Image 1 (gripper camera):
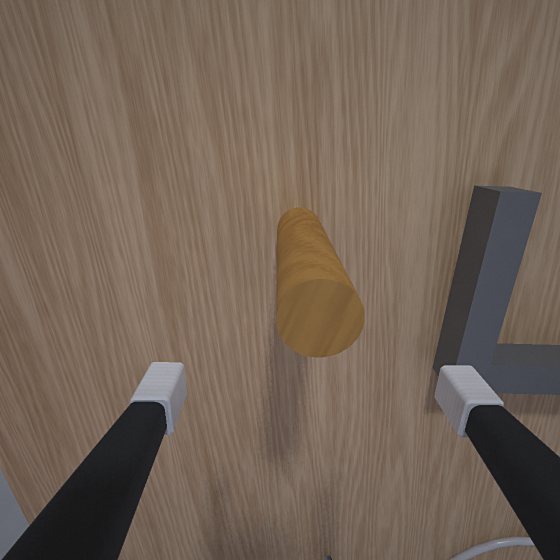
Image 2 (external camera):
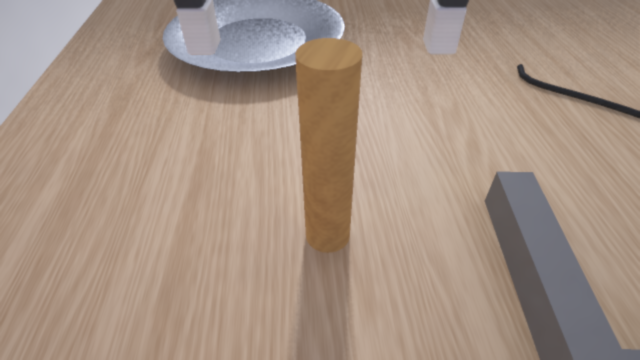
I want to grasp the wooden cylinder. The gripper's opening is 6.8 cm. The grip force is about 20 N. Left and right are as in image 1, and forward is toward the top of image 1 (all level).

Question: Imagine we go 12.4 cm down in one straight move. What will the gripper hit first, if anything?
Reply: The wooden cylinder
